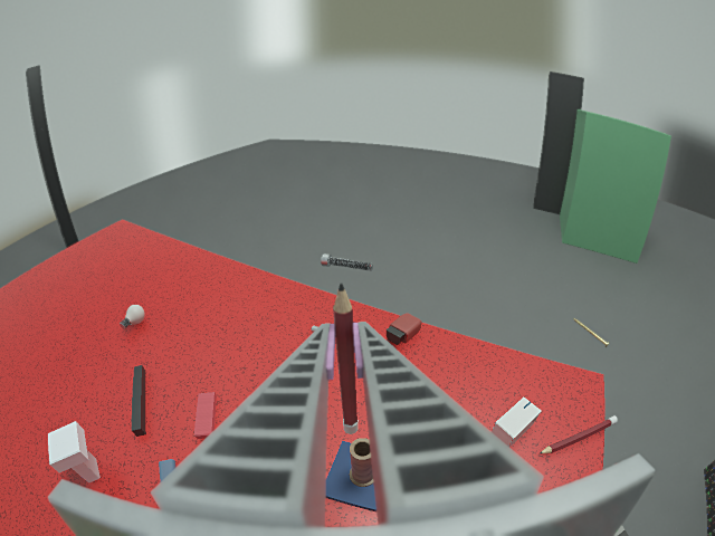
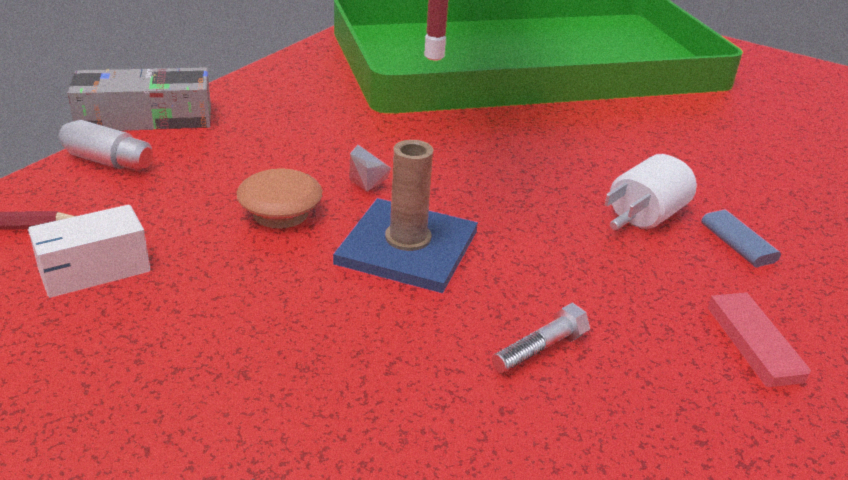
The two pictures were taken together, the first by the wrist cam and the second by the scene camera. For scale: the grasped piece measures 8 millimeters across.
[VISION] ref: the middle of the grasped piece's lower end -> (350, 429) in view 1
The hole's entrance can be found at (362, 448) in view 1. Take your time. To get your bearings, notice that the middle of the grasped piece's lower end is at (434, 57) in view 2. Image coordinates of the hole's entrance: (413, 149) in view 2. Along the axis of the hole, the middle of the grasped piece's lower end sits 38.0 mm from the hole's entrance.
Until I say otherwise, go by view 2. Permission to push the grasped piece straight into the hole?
No. Move the grasped piece 6.1 mm left and 7.5 mm to the near side. Then push it straight in.
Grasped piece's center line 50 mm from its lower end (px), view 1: (346, 370)
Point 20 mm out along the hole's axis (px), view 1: (362, 433)
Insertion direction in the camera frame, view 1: [0.02, 0.86, 0.52]
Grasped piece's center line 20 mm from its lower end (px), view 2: (437, 8)
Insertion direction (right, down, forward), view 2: [-0.06, 0.82, 0.57]
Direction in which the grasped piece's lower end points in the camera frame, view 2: [-0.06, 0.82, 0.57]
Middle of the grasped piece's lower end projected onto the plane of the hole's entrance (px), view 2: (428, 141)
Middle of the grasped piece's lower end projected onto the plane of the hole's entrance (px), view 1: (353, 458)
